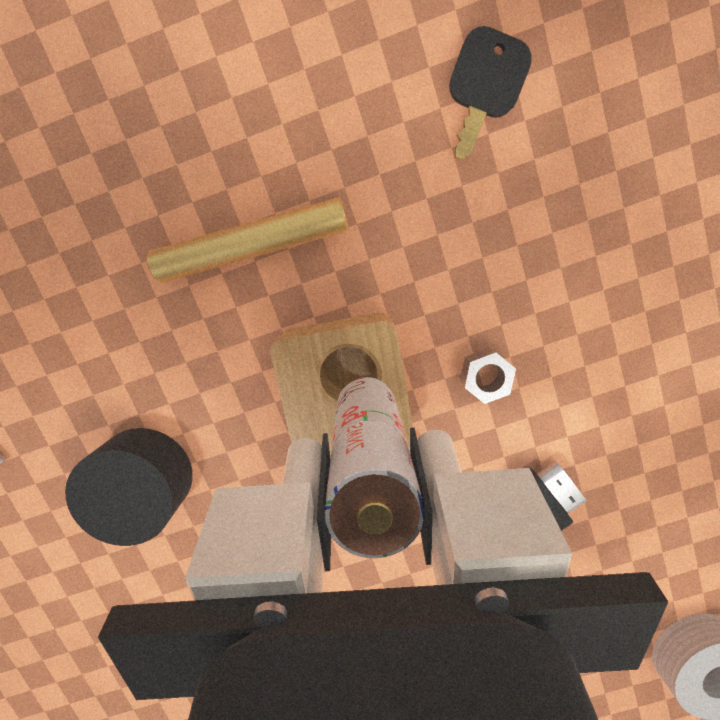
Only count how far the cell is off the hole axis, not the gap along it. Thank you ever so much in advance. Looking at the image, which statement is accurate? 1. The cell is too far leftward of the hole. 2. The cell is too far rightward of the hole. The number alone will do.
2

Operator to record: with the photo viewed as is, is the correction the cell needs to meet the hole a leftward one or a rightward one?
Leftward

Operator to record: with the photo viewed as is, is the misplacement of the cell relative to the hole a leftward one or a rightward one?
Rightward

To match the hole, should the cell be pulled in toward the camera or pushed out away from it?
Pulled in

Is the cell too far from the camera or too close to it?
Too far from the camera, by 7.7 mm.
